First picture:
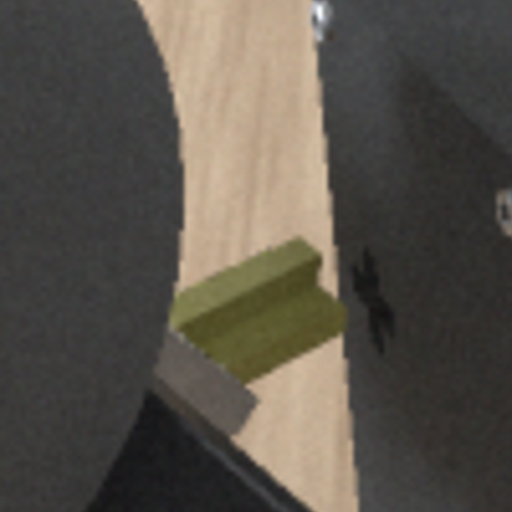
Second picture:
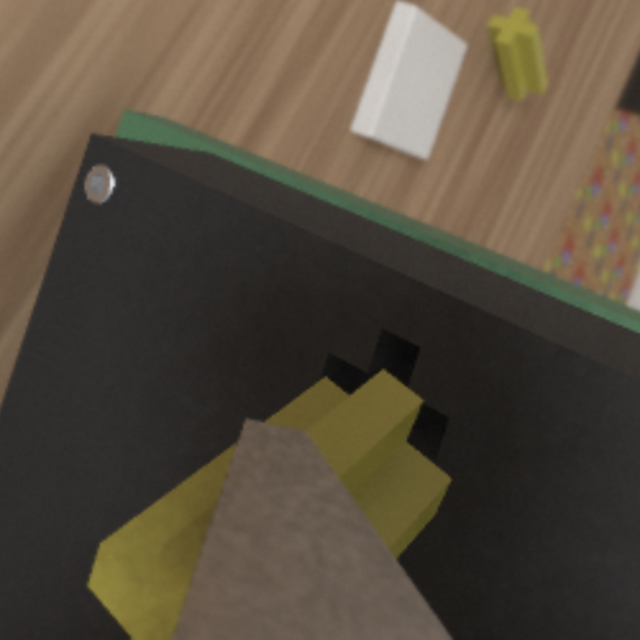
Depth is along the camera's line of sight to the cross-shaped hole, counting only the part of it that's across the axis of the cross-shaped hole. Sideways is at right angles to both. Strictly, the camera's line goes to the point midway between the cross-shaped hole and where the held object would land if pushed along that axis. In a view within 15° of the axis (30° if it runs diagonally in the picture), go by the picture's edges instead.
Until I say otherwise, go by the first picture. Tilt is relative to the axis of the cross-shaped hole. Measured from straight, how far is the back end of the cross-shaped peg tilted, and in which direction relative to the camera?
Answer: 17°, toward the camera

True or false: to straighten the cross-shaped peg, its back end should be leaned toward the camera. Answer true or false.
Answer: false

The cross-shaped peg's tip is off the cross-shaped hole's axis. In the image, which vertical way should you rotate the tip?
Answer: Down

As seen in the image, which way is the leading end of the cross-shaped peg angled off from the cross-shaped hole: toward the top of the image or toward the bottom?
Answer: top

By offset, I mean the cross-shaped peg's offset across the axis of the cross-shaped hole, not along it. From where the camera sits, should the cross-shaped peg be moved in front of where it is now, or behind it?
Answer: behind

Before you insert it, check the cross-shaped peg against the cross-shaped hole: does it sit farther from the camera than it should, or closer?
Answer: Closer

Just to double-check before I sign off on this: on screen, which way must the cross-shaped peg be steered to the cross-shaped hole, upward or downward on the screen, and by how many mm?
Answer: Downward, 3.6 mm

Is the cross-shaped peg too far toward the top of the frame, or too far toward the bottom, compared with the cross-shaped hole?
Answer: Too far toward the top

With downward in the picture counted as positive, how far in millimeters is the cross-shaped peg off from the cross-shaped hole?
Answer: -3.6 mm

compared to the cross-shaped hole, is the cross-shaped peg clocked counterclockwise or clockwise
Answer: clockwise

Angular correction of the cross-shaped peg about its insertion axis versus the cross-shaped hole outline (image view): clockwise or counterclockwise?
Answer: counterclockwise
